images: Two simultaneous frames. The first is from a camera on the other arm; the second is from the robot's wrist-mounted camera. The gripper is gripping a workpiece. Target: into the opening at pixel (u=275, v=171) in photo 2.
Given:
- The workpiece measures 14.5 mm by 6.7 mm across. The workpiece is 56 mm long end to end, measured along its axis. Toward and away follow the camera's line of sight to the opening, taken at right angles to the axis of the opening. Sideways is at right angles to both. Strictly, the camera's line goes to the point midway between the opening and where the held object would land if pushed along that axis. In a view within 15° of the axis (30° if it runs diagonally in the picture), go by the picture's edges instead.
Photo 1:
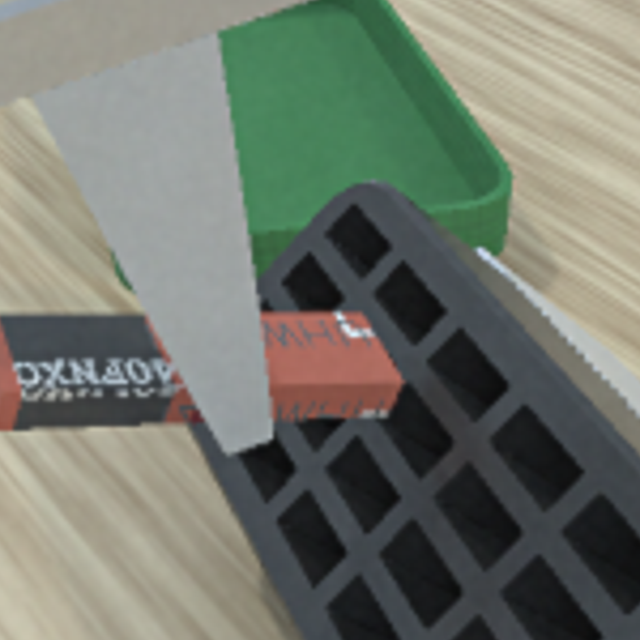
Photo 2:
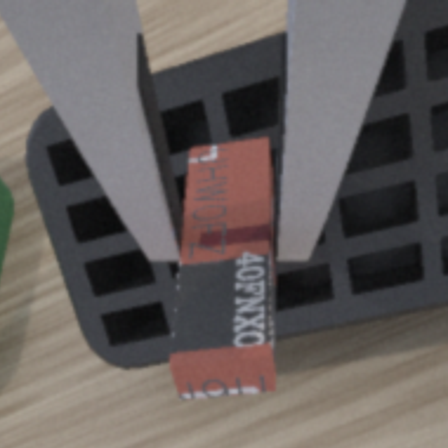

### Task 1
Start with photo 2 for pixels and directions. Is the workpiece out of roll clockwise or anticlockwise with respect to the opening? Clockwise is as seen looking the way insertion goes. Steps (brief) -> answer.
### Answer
Across its tip, its midline runs from [194, 167] to [270, 156]
Matched to the opening, that would run from [195, 172] to [269, 151]
So it's rolled about 7° clockwise
Final answer: Clockwise
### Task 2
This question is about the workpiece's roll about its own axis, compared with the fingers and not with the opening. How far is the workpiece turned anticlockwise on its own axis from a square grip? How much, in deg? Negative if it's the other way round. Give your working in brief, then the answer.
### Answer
Across its tip, its midline runs from [194, 167] to [270, 156]
Square in the fingers, that would run from [193, 162] to [270, 162]
So it's rolled about 8° anticlockwise
Final answer: 8
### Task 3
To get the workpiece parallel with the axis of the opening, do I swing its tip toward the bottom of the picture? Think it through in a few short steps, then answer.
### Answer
Tip at [232, 162]
50 mm back along its center line: [225, 350]
If it were straight, that would be at [157, 155]
The difference has a component of 198.3 px toward the bottom of the picture
At about 8.17 px/mm, that's 198.3 / 8.17 = 24.3 mm
Its rear end leans asin(24.3 / 50) = 29° that way, so its tip points toward the top of the picture
Final answer: Yes
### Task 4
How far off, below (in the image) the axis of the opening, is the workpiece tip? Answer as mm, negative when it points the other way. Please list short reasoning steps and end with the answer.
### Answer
Tip at [232, 162], opening at [275, 171]
Gap along the axis ≈ 7.8 mm
Pushed straight in, it lands at [239, 162]
Its miss has a component of 8.8 px toward the top of the picture
Scale that way ≈ 5.97 px/mm
Offset = 8.8 / 5.97 = 1.5 mm
Final answer: -1.5
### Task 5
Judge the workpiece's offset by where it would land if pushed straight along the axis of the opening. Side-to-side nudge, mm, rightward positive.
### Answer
7.2 mm
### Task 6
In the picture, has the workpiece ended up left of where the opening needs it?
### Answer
Yes
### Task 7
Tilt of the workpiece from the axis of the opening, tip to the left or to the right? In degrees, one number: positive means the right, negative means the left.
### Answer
-7
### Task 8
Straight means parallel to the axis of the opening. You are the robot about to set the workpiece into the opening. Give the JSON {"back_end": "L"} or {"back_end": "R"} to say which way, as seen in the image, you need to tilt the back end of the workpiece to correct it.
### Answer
{"back_end": "L"}
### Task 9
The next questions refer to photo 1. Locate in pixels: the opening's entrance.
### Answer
[413, 429]
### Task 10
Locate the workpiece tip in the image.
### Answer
[374, 364]
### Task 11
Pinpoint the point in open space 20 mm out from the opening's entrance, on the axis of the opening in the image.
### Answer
[323, 371]
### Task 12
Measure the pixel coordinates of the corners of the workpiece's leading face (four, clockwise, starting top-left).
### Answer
[362, 312], [403, 381], [386, 417], [347, 348]
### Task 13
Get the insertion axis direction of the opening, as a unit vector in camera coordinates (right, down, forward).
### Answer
[0.66, 0.43, 0.61]
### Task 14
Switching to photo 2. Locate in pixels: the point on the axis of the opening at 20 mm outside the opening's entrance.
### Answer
[261, 171]
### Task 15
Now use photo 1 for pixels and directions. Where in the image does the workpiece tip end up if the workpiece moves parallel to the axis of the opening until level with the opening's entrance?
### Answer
[407, 386]
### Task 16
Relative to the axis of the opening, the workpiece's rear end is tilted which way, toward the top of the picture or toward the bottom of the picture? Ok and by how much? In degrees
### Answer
29° down
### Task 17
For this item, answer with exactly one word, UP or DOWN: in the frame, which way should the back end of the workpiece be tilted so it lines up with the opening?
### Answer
UP
